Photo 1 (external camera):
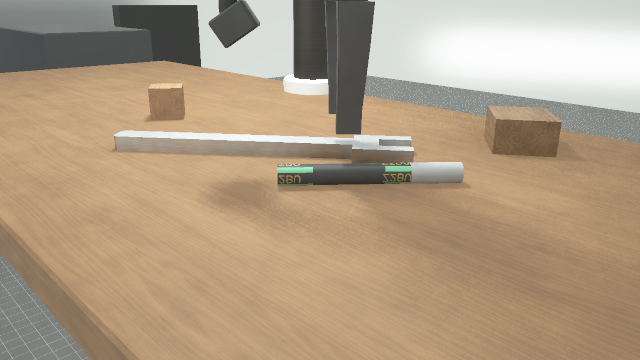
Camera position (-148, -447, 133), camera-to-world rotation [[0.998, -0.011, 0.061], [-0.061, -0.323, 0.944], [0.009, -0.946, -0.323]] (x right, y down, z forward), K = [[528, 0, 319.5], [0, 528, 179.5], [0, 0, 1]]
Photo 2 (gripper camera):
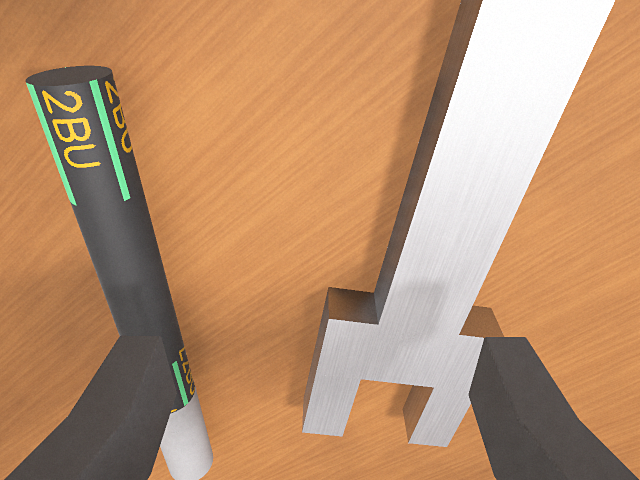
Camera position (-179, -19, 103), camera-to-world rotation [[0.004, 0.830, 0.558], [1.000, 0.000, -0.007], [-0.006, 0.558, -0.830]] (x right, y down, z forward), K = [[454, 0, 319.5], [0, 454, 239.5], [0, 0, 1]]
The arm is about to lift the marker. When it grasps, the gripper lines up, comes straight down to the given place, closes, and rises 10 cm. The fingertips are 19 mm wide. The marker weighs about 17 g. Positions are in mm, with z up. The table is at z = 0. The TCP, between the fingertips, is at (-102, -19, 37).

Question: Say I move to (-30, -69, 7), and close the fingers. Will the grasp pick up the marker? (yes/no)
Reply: yes

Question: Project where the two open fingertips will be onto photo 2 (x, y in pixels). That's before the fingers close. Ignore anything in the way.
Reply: (93, 435) and (276, 436)

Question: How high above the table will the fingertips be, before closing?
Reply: 7 mm

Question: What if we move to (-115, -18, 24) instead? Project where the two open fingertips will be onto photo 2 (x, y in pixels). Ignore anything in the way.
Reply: (182, 283) and (478, 283)

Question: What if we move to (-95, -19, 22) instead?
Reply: (193, 338) and (455, 339)
